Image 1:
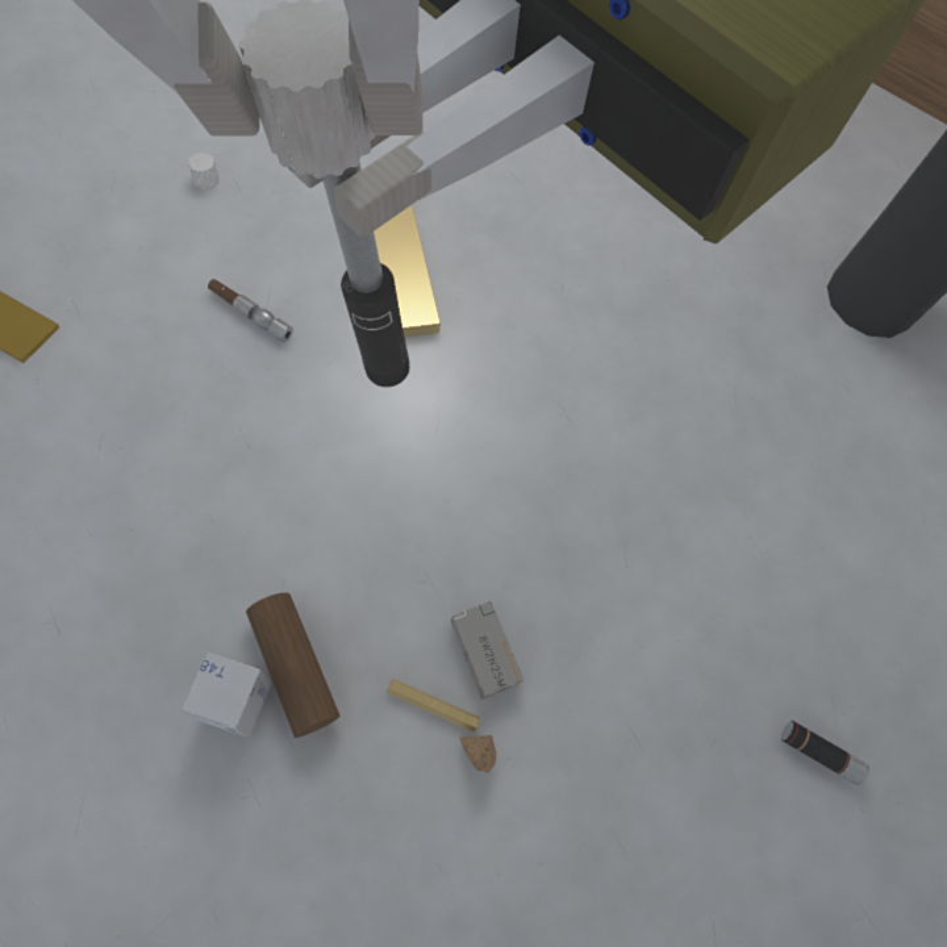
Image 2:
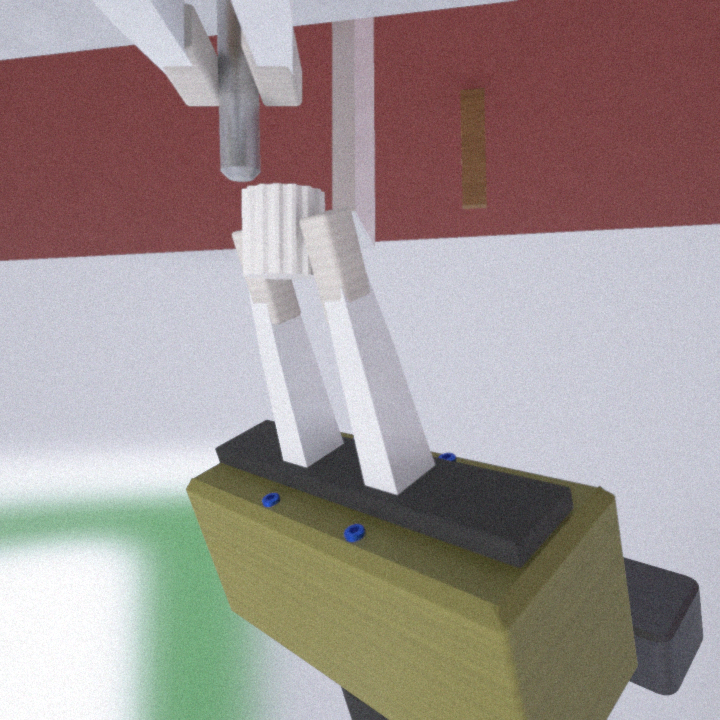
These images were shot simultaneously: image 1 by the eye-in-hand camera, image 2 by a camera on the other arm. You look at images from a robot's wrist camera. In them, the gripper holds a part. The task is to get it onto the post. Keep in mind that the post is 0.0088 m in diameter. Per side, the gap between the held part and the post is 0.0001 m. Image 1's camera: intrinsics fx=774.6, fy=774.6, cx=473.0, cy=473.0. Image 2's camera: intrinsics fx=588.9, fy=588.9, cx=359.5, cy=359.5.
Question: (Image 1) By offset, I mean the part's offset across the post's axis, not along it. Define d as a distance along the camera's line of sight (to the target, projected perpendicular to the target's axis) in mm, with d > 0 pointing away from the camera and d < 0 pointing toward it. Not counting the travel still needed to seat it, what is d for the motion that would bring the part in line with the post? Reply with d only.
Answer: 10.9
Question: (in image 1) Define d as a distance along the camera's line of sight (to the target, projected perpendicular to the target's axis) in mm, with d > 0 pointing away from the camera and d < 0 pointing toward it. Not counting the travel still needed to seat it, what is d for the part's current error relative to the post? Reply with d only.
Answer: -10.9
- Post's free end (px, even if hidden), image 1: (323, 94)
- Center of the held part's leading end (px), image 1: (322, 135)
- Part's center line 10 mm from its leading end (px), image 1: (311, 91)
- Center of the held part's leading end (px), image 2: (283, 192)
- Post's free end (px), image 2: (240, 178)
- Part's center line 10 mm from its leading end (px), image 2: (283, 235)
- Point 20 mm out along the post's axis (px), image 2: (242, 269)
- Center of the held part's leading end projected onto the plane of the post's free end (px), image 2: (283, 185)
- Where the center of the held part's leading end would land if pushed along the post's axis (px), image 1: (323, 142)
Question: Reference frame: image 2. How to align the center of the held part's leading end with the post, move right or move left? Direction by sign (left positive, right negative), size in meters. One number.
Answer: 0.0096
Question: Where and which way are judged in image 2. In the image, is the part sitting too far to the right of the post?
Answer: Yes
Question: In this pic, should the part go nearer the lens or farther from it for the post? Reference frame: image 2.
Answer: Nearer
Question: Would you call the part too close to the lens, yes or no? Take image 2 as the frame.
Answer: No
